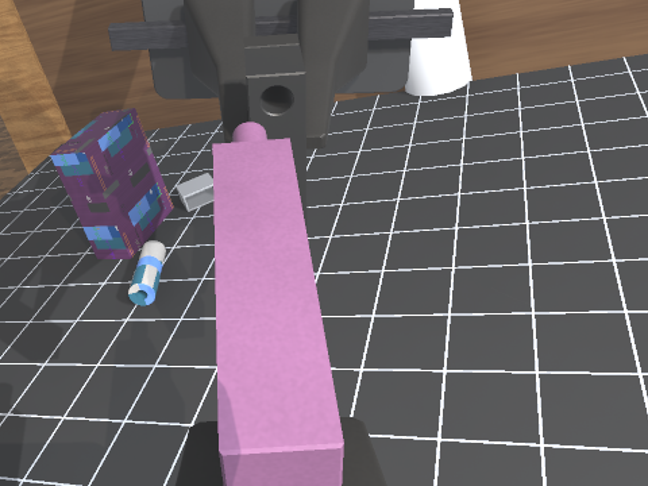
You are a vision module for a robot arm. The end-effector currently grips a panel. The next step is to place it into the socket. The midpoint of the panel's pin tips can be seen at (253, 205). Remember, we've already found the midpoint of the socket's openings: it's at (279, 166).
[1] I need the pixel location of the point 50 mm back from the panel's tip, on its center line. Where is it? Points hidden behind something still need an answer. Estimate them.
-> (271, 398)
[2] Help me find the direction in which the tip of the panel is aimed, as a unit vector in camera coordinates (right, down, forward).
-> [-0.02, -0.59, 0.80]
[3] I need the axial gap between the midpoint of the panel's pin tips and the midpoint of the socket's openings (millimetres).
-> 25.5 mm
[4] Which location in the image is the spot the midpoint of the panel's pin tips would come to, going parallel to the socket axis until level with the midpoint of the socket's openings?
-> (250, 144)
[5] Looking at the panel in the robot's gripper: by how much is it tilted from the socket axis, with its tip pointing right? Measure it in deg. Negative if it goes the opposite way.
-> -1.1
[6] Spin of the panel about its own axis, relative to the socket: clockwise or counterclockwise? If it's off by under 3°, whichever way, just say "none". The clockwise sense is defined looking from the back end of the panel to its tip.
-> none
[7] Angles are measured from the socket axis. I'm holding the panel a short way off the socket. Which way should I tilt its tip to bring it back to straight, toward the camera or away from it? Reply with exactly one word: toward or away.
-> away
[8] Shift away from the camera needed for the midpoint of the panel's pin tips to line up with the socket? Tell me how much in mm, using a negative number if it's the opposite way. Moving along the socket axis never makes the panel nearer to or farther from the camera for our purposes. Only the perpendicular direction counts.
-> 7.4
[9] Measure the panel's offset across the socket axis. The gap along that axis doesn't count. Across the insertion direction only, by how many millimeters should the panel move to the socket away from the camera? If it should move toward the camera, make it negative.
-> +7.4 mm
